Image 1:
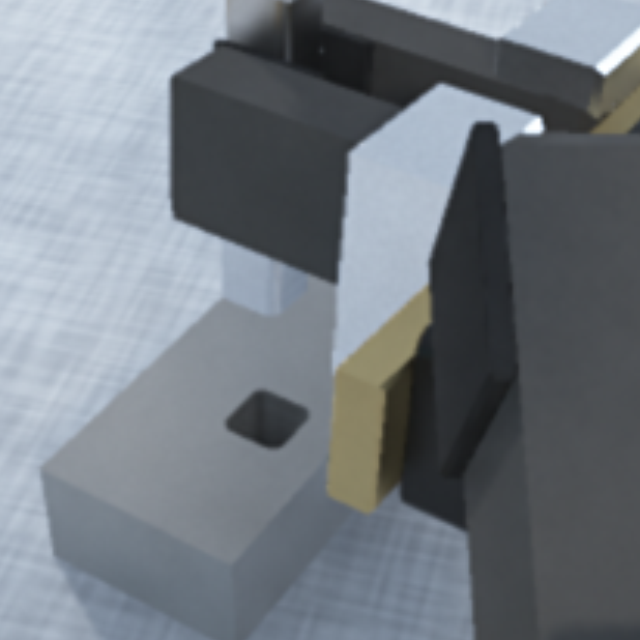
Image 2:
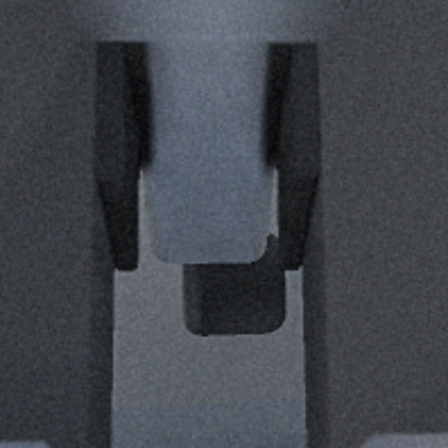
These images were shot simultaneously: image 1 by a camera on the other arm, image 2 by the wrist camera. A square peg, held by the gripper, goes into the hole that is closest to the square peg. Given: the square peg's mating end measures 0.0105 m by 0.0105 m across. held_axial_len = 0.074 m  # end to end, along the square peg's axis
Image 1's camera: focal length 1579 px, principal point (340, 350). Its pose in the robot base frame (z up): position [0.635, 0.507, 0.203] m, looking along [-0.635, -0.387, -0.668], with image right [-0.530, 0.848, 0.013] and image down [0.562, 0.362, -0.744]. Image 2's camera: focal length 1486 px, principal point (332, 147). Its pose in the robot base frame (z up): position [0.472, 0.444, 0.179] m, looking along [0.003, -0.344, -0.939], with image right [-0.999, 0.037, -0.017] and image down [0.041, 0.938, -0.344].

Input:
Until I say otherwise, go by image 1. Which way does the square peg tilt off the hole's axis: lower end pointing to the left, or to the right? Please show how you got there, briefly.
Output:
Lower end at (264, 290)
30 mm back along its center line: (270, 115)
If it were straight, that would be at (260, 124)
The difference has a component of 10.7 px to the right
At about 7.19 px/mm, that's 10.7 / 7.19 = 1.5 mm
Its back end leans asin(1.5 / 30) = 3° that way, so its lower end points to the left
Final answer: left

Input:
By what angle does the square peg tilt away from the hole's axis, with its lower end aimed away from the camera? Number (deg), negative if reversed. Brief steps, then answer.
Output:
If it were straight, the square peg would be seen about 50° from end-on
It's seen about 55° from end-on
Its back end leans 55 - 50 = 5° further from the camera, so its lower end points nearer to the camera
Final answer: -5

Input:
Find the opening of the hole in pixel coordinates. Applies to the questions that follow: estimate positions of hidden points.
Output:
(267, 419)

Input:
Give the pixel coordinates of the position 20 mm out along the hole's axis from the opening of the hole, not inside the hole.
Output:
(265, 326)

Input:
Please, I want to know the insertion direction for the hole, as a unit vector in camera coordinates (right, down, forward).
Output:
[-0.01, 0.74, 0.67]

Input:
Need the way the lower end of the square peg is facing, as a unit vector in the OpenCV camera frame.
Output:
[-0.06, 0.80, 0.60]

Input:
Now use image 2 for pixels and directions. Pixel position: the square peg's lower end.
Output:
(208, 207)

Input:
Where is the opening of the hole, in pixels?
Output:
(233, 283)

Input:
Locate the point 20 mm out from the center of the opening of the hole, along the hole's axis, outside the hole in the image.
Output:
(217, 229)

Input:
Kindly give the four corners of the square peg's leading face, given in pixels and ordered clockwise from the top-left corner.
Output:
(151, 153), (265, 152), (267, 262), (149, 263)

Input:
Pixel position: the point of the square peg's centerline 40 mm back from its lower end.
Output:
(207, 16)

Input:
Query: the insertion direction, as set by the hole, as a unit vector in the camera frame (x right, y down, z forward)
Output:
[0.02, 0.34, 0.94]

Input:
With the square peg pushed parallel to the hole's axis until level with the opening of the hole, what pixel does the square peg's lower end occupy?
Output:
(232, 285)

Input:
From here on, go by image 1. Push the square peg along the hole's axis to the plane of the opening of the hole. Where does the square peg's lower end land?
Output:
(267, 419)
